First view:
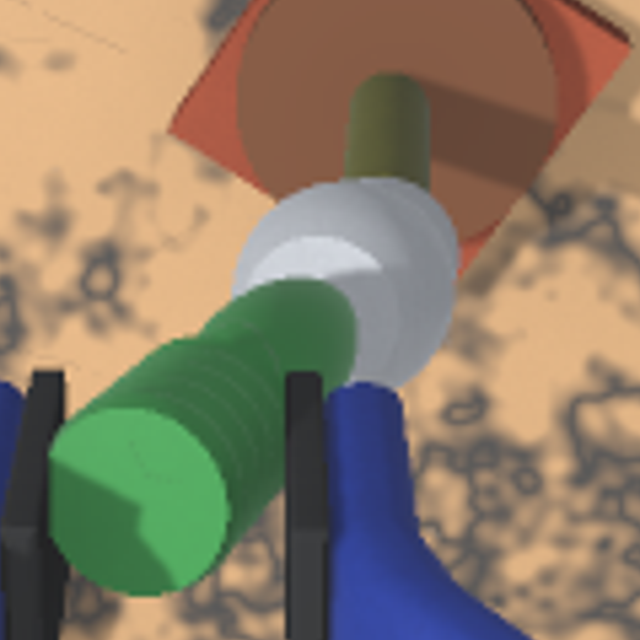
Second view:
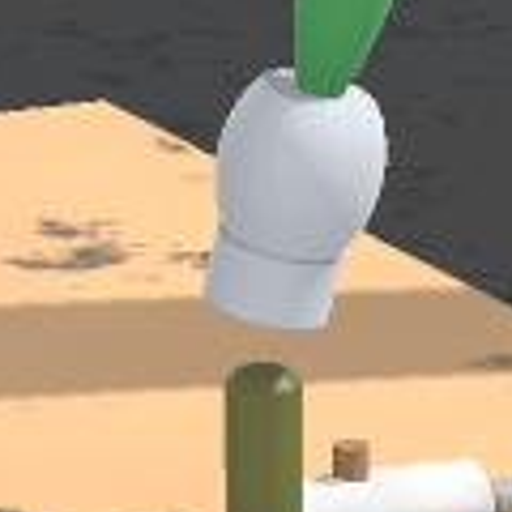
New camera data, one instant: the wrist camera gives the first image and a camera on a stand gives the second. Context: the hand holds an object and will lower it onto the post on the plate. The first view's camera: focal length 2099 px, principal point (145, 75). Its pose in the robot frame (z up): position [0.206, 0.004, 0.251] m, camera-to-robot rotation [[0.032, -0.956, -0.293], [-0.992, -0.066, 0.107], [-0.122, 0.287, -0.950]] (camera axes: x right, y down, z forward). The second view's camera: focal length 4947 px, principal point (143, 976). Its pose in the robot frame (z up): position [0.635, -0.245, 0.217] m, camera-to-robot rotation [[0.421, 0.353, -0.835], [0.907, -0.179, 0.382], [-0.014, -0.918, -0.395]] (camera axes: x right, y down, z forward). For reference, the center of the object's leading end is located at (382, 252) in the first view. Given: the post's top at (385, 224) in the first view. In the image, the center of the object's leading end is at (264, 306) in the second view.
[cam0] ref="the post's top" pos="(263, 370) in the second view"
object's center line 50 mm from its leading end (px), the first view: (250, 385)
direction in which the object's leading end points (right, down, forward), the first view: [0.30, -0.12, 0.95]
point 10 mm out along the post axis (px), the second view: (263, 287)
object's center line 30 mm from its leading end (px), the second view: (326, 62)
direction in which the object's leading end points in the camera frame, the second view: [-0.22, 0.87, 0.44]
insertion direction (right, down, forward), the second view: [0.01, 0.92, 0.40]
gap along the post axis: 7.7 mm
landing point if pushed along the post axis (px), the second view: (264, 370)
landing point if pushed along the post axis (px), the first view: (383, 224)
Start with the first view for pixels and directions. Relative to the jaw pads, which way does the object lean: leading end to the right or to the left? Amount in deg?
right, 15°
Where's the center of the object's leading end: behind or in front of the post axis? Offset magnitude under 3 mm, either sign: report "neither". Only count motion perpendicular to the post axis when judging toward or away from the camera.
neither
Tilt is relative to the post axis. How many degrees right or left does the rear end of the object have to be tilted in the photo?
11° right.
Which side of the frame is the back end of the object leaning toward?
Left
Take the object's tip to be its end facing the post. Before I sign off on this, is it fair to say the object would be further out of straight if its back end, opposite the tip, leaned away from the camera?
No
